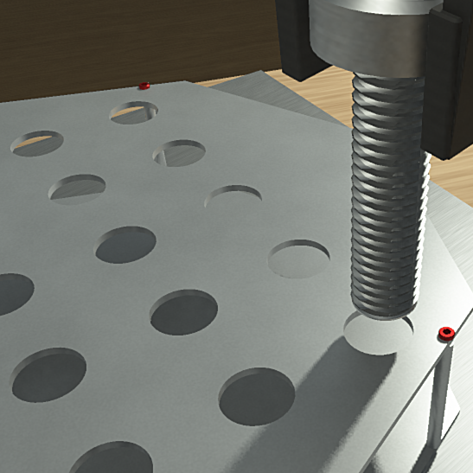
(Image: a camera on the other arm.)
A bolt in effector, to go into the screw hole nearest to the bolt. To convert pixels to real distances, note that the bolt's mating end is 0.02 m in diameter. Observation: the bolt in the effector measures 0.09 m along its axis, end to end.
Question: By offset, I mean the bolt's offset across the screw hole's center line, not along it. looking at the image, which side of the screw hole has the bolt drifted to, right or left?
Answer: right

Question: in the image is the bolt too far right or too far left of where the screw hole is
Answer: too far right

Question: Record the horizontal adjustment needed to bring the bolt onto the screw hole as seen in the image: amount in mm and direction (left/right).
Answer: 1.5 mm left

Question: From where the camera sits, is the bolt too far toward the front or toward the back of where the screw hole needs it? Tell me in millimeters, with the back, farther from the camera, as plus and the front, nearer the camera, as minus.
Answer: +1.3 mm

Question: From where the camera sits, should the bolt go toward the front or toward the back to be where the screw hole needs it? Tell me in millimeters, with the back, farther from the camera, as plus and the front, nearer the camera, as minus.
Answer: -1.3 mm
